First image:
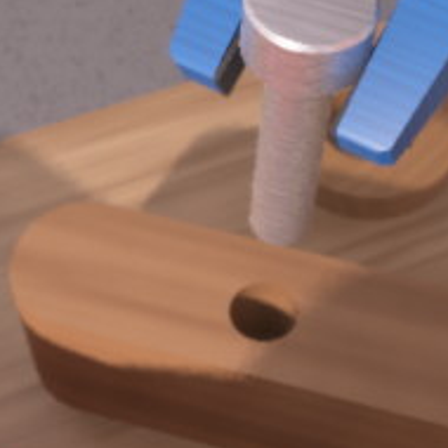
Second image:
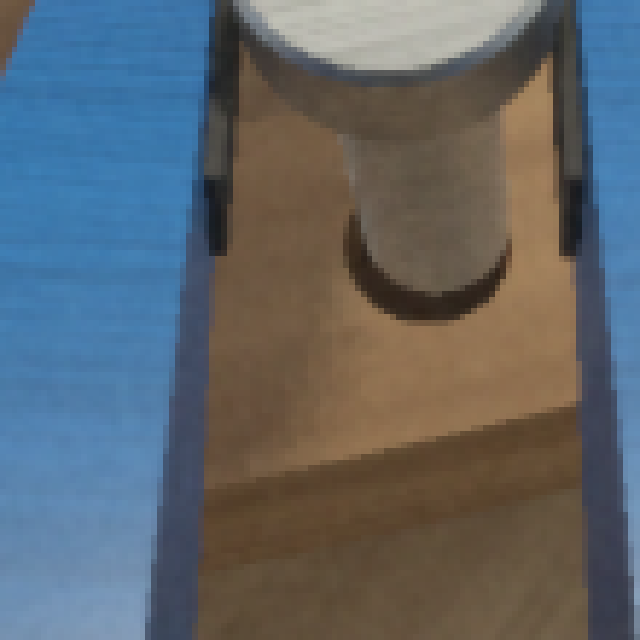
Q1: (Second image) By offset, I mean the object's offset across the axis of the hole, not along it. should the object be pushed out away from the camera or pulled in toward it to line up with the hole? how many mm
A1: pushed out away from the camera, 3.9 mm
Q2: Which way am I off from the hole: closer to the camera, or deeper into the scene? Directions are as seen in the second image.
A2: Closer to the camera.
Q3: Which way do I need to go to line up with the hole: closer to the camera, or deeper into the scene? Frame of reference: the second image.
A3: Deeper into the scene.
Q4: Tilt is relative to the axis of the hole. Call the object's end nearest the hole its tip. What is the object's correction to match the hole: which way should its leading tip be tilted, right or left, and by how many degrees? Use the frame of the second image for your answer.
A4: Left, 4 degrees
